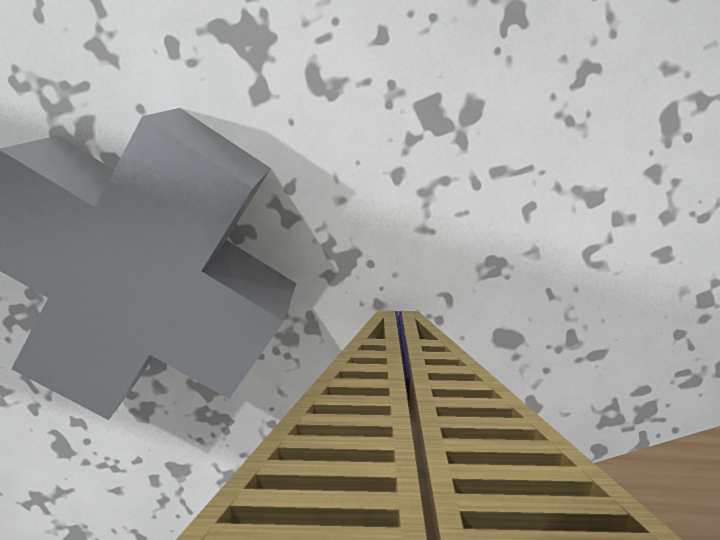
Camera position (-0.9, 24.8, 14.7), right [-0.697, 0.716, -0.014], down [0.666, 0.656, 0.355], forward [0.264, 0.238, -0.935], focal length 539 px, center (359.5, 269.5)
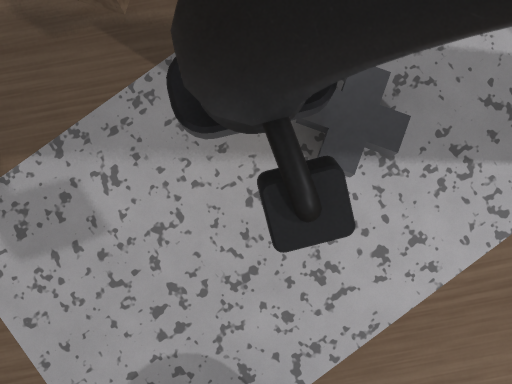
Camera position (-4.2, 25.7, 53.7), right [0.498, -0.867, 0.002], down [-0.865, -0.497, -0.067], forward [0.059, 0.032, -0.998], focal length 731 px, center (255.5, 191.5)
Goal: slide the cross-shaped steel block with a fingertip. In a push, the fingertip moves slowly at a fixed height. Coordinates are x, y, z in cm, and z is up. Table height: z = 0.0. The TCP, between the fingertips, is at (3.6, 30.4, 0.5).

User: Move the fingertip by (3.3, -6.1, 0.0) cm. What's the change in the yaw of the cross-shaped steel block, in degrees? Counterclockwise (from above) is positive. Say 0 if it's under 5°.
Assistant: 0

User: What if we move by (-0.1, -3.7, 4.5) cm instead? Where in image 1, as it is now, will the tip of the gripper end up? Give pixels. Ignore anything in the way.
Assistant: (279, 308)
